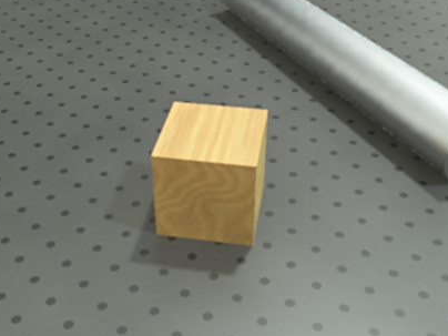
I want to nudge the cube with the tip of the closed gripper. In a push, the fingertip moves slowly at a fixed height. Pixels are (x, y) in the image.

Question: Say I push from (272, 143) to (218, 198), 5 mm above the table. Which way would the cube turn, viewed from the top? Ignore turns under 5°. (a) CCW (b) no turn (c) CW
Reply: c
